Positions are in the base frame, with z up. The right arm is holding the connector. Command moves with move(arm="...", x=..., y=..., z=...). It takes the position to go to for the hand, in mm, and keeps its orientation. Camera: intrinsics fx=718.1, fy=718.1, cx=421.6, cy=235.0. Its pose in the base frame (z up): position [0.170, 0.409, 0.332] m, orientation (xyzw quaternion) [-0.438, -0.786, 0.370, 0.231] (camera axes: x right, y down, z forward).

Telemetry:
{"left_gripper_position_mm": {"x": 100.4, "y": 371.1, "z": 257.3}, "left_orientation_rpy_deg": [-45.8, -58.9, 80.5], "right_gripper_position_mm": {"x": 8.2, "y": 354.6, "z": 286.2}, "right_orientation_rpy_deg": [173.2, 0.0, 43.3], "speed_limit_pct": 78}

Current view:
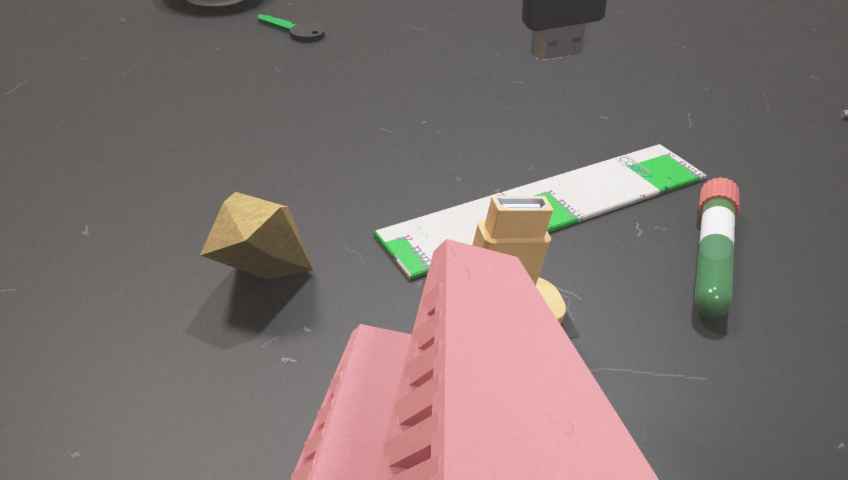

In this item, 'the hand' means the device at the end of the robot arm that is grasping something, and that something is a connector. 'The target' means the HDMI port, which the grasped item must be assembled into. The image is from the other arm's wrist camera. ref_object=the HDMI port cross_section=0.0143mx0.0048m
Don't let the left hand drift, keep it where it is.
move(arm="left", x=100.4, y=371.1, z=257.3)
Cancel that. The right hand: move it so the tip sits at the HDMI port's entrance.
move(arm="right", x=12.4, y=352.3, z=241.5)
